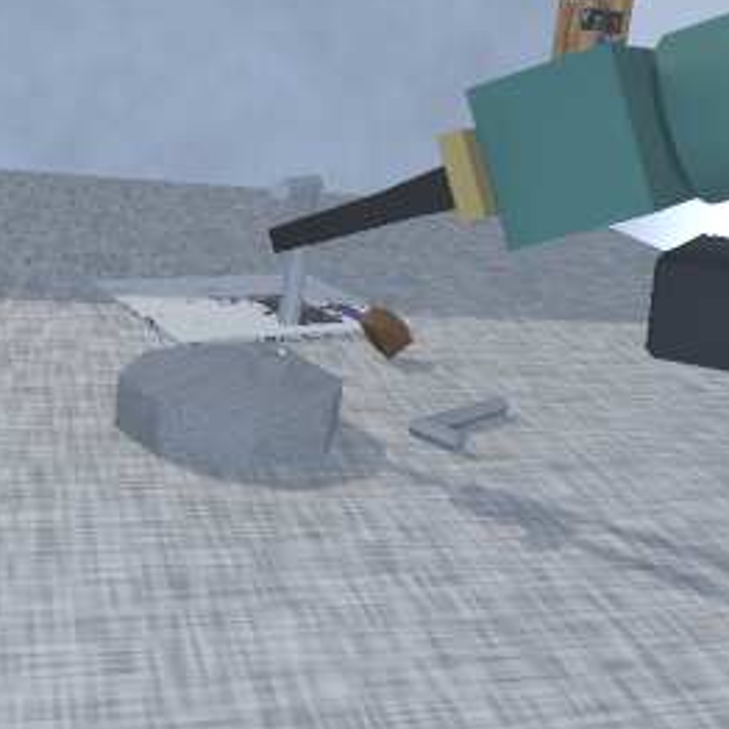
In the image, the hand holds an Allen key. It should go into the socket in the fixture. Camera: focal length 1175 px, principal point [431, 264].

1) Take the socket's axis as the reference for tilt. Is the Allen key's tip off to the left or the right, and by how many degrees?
The left, 2.5°
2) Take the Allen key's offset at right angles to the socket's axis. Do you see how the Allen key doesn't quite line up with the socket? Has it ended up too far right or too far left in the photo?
It's ended up too far right.
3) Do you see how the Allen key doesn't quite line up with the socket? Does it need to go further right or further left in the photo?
It needs to go further left.
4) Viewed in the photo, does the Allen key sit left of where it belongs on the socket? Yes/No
No
